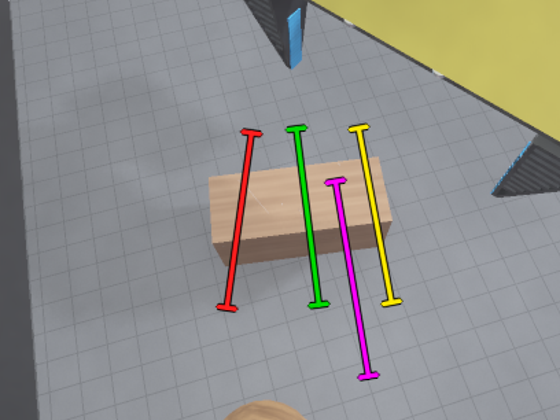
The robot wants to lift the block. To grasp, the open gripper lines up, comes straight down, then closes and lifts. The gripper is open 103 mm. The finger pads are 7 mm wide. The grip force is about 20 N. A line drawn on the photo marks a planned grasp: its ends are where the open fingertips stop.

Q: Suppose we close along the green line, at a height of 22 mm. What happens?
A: It's held firmly, and lifts cleanly.
